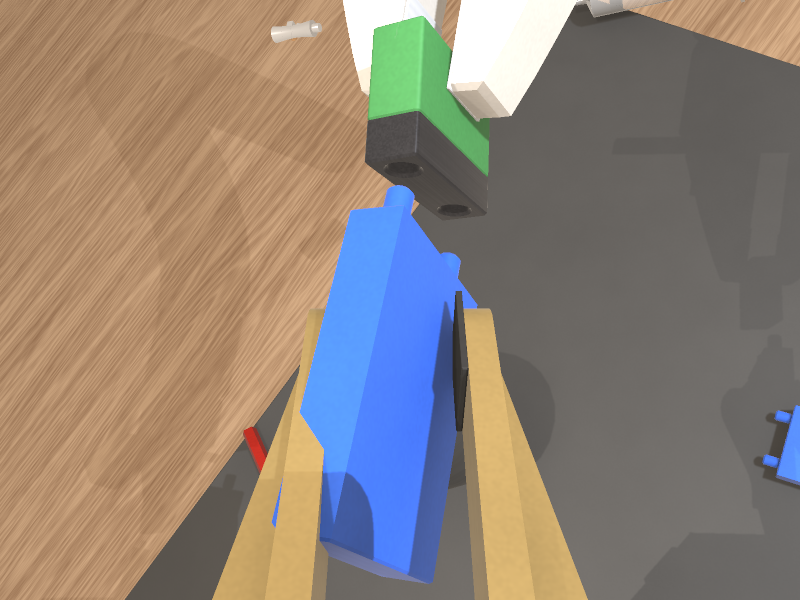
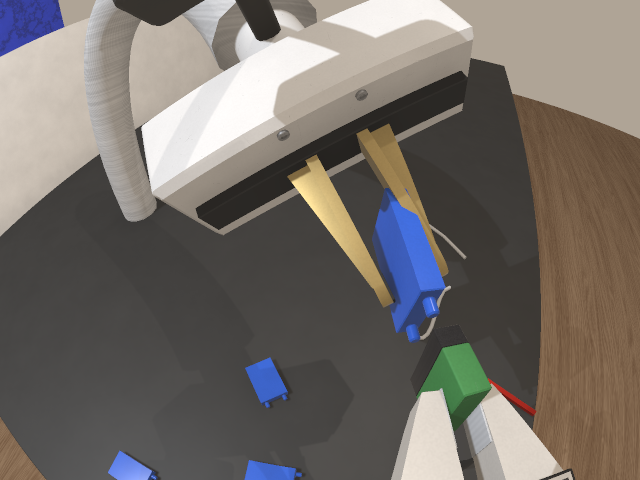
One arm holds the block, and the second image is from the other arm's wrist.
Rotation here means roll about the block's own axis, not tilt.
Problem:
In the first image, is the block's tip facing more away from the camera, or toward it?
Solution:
away
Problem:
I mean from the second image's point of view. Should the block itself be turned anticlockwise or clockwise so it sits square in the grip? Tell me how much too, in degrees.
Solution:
25° anticlockwise
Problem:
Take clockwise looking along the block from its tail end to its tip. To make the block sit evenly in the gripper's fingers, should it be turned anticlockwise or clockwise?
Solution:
clockwise
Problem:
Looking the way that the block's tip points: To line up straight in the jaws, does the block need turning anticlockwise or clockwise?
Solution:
clockwise
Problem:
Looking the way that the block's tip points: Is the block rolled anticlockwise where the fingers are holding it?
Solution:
yes
